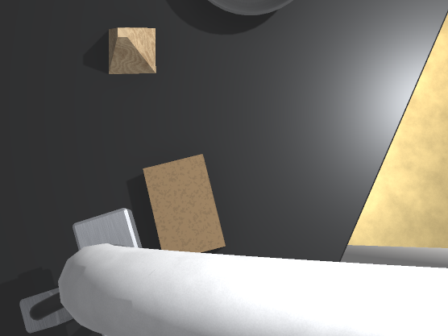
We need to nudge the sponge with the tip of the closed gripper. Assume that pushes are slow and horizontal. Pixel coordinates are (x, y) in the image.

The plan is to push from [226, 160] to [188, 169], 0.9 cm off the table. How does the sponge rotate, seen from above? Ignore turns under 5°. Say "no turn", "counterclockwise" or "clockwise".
counterclockwise
